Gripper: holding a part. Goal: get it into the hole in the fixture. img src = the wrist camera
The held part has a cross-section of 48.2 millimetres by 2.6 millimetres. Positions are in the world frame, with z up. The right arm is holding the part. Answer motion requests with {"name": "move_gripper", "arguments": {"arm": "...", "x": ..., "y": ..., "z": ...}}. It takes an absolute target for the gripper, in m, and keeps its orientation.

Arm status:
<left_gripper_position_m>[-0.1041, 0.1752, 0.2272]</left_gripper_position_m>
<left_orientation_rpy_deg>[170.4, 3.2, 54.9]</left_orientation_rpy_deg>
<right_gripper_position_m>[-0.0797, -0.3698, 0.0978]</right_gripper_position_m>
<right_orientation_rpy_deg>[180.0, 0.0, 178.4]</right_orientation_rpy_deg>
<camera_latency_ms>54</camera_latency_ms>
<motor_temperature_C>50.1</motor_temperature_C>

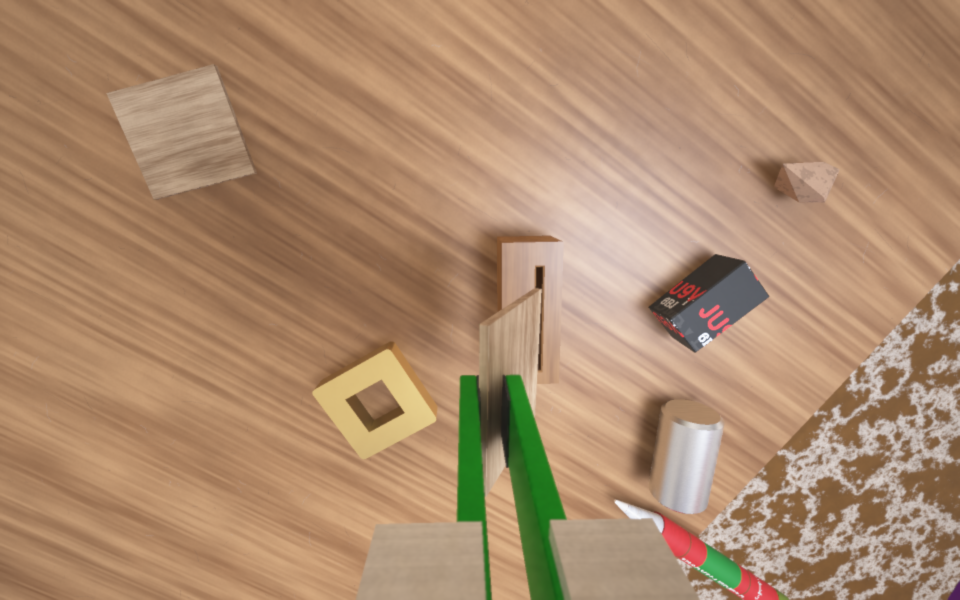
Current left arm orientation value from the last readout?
[170.4, 3.2, 54.9]
